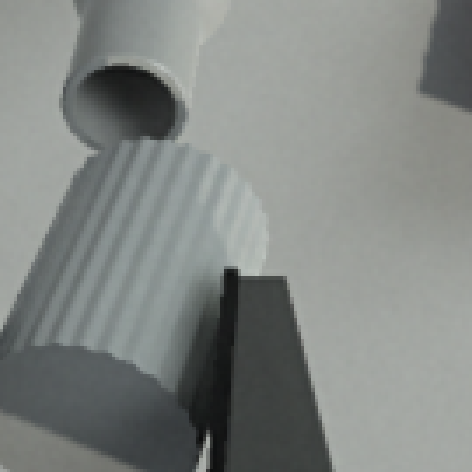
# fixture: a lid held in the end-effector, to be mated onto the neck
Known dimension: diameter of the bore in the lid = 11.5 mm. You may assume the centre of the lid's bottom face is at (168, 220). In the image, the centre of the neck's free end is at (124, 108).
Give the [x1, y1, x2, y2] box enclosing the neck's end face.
[61, 55, 188, 160]
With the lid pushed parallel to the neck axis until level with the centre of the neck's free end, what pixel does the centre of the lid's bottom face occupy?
(174, 183)
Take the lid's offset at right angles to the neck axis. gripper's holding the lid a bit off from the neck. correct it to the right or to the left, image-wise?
to the left
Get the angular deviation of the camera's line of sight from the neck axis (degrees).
36
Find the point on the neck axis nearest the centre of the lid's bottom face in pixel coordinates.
(117, 144)
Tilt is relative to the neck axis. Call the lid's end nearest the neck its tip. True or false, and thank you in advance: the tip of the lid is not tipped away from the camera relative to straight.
True
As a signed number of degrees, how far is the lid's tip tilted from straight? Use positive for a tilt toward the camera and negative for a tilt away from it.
+5°
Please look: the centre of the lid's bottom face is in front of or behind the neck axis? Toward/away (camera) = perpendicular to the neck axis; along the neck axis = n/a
Behind
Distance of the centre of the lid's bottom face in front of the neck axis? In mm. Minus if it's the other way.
-6.7
